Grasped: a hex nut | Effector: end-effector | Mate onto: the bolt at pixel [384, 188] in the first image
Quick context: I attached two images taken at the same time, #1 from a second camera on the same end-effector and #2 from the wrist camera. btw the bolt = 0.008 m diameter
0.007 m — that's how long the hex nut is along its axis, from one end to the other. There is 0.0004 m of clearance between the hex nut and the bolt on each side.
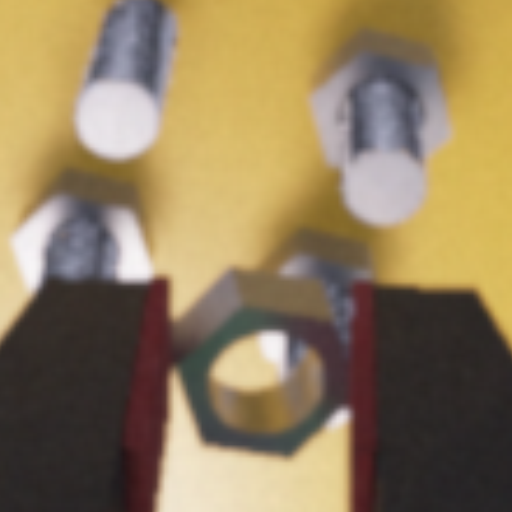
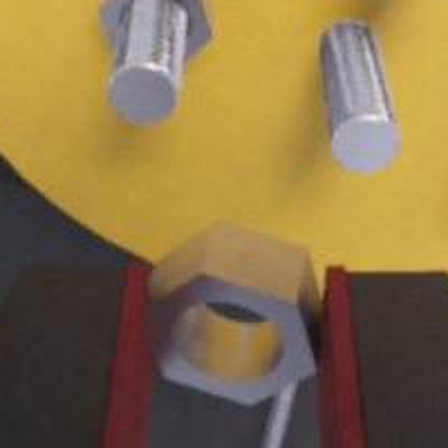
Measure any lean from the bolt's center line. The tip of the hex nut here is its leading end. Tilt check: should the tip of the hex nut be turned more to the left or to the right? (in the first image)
right
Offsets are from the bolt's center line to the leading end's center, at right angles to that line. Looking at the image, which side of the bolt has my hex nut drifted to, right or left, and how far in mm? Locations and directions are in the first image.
Left, 11.0 mm
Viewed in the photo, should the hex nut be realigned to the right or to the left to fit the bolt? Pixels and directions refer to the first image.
Right
